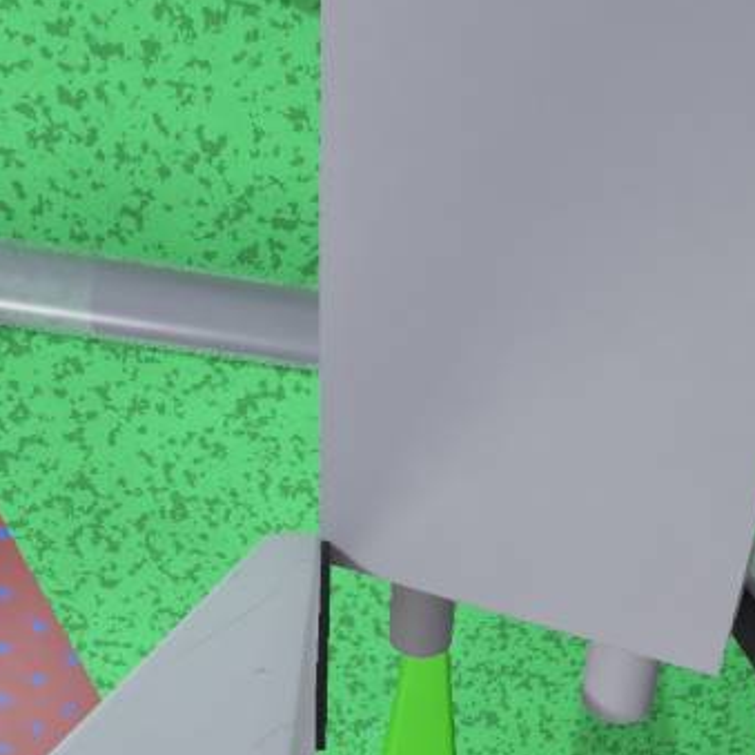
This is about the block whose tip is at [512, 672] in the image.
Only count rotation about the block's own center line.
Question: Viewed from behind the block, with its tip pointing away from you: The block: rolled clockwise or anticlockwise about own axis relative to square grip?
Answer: clockwise
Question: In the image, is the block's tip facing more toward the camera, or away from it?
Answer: away
